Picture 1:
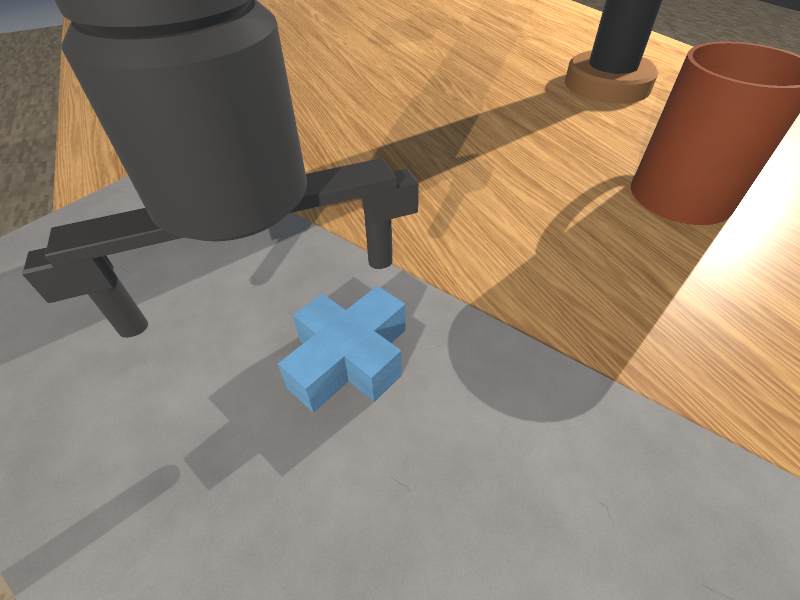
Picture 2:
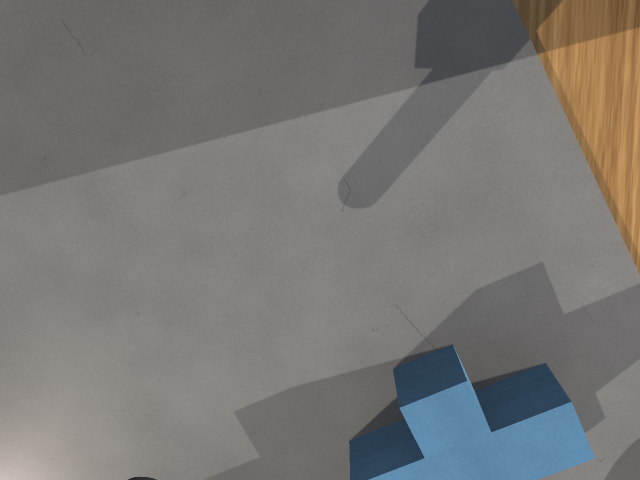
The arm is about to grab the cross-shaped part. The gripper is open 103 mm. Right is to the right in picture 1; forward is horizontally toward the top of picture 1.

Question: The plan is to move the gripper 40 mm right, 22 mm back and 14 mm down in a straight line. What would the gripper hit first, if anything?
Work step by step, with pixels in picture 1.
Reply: Path of the gripper's tip: (265, 292) to (349, 346)
Height above the table: 53 mm to 39 mm
Nothing is in the way.
Answer: Nothing
